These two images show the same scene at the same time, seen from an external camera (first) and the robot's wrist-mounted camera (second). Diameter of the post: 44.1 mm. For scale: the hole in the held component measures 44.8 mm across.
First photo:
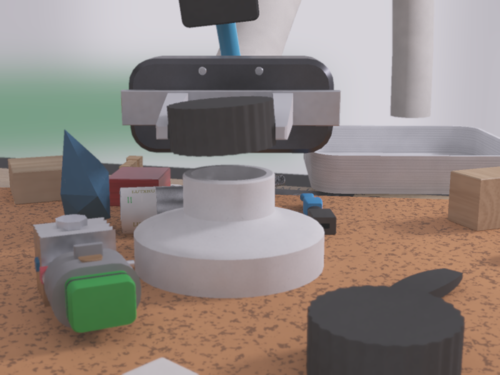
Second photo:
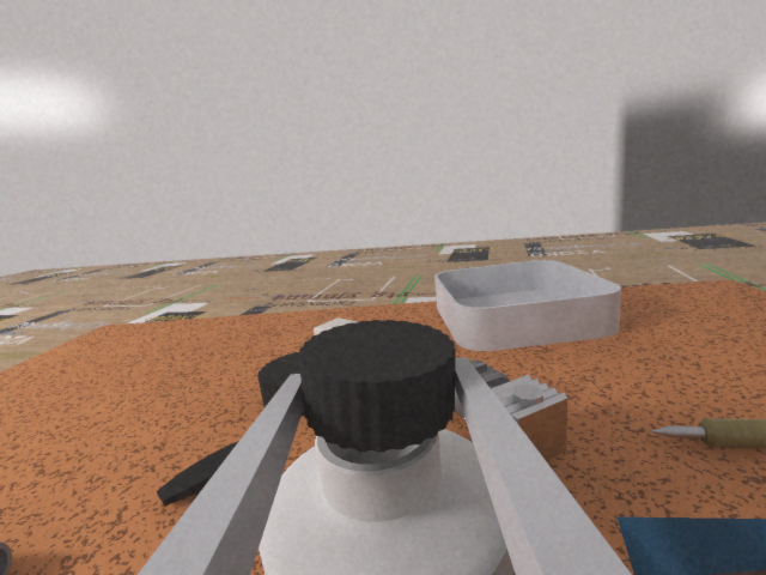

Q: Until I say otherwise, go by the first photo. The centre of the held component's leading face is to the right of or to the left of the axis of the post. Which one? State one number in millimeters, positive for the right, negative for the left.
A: -2.5

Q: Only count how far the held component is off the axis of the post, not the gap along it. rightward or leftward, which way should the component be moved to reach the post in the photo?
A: rightward
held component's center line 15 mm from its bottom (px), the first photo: [221, 115]
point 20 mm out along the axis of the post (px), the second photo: [369, 379]
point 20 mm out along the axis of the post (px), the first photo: [228, 131]
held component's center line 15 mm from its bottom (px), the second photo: [377, 363]

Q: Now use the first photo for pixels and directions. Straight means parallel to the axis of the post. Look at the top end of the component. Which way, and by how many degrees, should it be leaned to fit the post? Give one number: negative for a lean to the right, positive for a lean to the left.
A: -4°

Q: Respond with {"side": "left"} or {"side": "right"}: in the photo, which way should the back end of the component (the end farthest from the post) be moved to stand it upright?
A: {"side": "right"}
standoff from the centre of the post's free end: 12.0 mm
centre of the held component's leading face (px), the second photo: [379, 403]
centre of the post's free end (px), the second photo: [376, 429]
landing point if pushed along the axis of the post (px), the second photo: [383, 434]
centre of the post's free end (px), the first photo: [228, 172]

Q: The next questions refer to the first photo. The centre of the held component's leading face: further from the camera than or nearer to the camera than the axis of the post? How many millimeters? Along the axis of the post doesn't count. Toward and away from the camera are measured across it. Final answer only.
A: 3.4 mm further

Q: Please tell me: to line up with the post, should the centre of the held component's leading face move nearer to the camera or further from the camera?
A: nearer
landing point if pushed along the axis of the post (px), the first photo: [223, 171]
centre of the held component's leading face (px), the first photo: [223, 146]

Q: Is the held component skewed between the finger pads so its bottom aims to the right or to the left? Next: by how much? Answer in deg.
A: 4° right
